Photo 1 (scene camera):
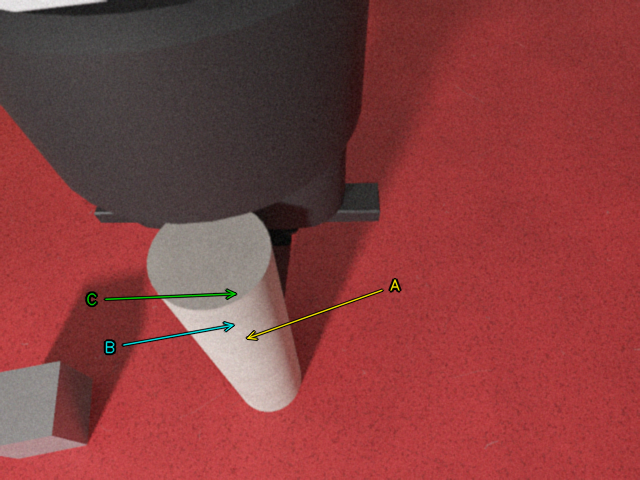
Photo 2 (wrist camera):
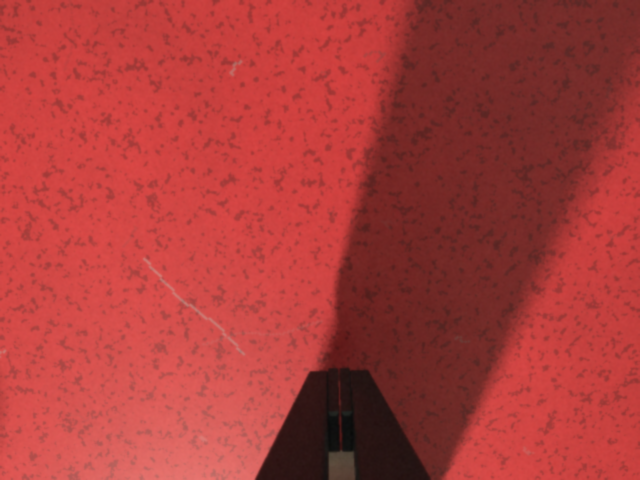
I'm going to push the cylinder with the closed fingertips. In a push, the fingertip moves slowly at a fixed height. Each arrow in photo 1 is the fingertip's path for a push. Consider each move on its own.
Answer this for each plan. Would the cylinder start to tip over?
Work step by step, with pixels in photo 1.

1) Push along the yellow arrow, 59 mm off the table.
Center of mass: (249, 336)
Path: (382, 290) to (247, 338)
The push is 59 mm up, and the edge of the base is 15 mm past the center of mass.
Tipping takes table friction over about 0.3, and most tables have more.
Answer: Yes.

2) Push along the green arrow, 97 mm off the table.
Center of mass: (249, 336)
Path: (105, 299) to (234, 293)
The push is 97 mm up, and the edge of the base is 15 mm past the center of mass.
Tipping takes table friction over about 0.2, and most tables have more.
Answer: Yes.
